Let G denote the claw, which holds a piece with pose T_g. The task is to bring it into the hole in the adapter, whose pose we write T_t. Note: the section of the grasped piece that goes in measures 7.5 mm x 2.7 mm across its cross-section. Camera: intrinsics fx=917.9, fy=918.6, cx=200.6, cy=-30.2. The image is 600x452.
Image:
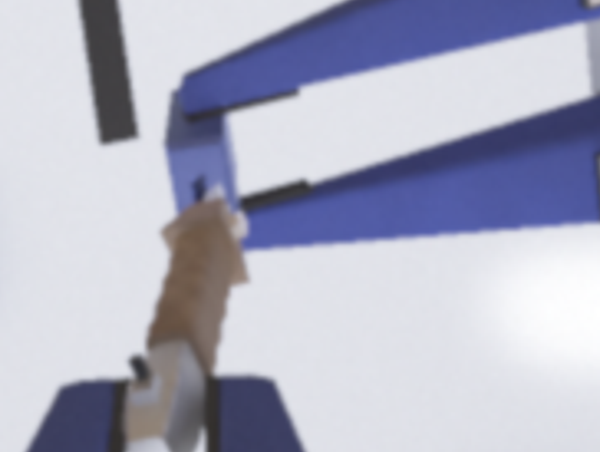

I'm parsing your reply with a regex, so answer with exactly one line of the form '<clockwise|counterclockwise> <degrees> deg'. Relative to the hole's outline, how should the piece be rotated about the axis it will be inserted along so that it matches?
clockwise 12 deg

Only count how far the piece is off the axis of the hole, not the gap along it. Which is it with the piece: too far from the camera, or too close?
Too close to the camera, 4.8 mm.

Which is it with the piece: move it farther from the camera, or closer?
Move it farther from the camera, 4.8 mm.

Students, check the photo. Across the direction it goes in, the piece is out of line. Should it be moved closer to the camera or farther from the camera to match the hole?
Farther

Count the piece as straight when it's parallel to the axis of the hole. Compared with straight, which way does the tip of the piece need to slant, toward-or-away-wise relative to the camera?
Away from the camera

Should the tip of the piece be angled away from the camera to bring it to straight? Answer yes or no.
yes

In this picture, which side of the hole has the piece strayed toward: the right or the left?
It has strayed toward the right.

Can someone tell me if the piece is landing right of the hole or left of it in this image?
It's landing right of it.

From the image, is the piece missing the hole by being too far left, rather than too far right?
No

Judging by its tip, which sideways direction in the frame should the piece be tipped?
Left
